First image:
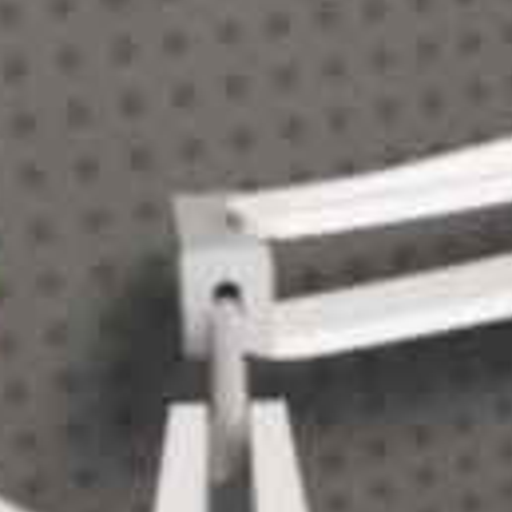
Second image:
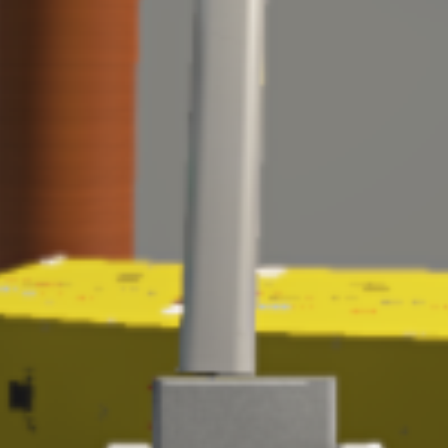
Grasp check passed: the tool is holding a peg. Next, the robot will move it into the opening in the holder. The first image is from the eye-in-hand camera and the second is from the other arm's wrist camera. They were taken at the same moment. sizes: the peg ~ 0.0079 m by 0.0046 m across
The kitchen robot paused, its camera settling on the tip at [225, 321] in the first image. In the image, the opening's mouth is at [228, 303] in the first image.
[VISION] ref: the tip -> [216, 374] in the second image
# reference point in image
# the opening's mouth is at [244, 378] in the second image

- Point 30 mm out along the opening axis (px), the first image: [245, 364]
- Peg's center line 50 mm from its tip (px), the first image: [228, 430]
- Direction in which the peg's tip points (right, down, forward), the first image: [0.02, 0.00, 1.00]
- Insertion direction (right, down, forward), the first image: [-0.06, -0.03, 1.00]
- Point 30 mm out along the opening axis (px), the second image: [244, 95]
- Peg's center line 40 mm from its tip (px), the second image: [229, 11]
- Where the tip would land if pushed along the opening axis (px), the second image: [216, 378]
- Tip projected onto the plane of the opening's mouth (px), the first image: [225, 321]
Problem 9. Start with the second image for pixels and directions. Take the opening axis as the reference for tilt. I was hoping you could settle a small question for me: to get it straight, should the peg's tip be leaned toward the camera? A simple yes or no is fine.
No
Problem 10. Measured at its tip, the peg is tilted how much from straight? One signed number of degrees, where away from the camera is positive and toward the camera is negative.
-4°
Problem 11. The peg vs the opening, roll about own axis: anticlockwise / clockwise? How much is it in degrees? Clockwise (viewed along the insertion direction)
Clockwise, 2°
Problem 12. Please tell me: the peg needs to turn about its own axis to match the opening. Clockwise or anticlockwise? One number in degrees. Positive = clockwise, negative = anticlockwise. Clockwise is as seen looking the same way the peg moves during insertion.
-2
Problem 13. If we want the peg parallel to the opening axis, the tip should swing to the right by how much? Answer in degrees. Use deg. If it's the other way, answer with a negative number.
+2
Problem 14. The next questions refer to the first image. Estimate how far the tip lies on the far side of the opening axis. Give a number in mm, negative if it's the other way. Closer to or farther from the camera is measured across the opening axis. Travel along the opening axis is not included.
+2.8
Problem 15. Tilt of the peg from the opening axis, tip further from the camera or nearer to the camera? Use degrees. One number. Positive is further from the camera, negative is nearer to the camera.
+3
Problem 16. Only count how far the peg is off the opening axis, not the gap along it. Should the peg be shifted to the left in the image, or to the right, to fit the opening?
It should be shifted to the right.
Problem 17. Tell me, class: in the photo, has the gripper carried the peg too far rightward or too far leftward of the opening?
It has carried it too far leftward.
